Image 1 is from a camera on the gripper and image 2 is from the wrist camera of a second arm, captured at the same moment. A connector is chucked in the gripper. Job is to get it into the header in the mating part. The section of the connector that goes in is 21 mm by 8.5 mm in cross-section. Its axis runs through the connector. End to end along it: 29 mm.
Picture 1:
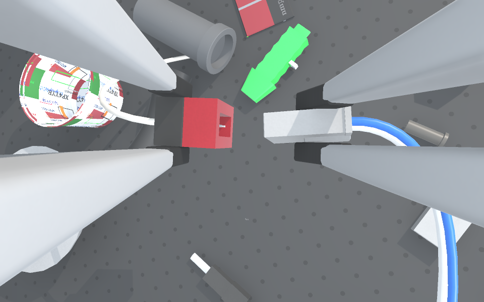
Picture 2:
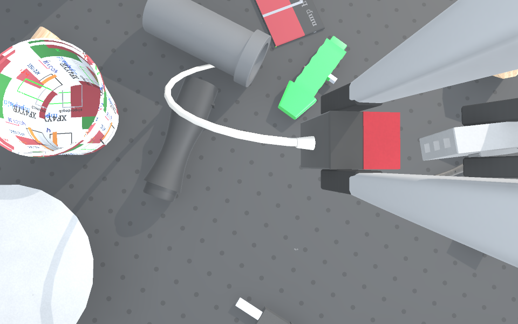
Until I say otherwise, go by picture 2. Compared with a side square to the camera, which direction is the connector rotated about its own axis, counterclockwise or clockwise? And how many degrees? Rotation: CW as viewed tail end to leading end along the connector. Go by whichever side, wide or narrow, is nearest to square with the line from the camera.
clockwise, 5°

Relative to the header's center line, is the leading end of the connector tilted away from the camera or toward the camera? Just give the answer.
away

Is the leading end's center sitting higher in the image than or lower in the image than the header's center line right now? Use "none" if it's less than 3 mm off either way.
none

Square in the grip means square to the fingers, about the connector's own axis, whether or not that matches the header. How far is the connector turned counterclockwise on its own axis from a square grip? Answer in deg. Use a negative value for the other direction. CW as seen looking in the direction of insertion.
-5

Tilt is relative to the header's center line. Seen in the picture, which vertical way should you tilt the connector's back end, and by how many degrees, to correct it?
Down, 6°

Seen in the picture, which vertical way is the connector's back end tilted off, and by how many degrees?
Up, 6°

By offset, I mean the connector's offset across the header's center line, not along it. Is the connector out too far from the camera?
No

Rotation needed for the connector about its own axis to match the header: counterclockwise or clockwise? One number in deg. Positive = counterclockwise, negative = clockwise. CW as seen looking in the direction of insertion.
6

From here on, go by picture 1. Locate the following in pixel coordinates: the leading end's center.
(268, 129)

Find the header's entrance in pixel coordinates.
(225, 125)

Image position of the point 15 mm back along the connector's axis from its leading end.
(309, 126)

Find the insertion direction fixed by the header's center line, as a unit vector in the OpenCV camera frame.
[-0.98, -0.06, 0.17]

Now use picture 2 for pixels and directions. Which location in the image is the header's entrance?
(376, 143)

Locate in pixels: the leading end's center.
(436, 145)

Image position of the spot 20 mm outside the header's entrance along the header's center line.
(426, 144)

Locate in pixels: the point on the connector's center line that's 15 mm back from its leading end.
(476, 141)

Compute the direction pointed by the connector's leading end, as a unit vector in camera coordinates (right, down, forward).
[-0.99, 0.11, -0.10]

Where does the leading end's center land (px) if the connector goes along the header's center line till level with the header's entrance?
(388, 145)

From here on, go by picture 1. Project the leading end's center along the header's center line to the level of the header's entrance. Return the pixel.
(220, 127)

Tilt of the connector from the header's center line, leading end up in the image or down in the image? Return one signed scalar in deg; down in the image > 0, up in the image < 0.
6

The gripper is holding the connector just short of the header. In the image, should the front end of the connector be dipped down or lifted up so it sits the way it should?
up
